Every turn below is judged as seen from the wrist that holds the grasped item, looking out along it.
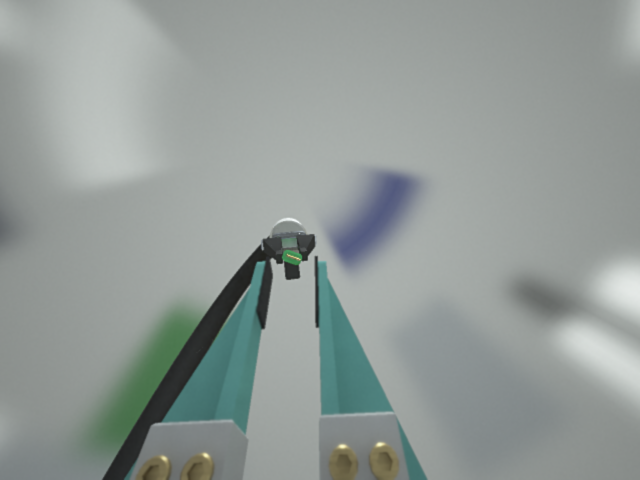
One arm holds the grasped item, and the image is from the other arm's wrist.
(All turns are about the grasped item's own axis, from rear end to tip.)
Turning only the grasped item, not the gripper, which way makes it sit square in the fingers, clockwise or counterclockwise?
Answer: clockwise
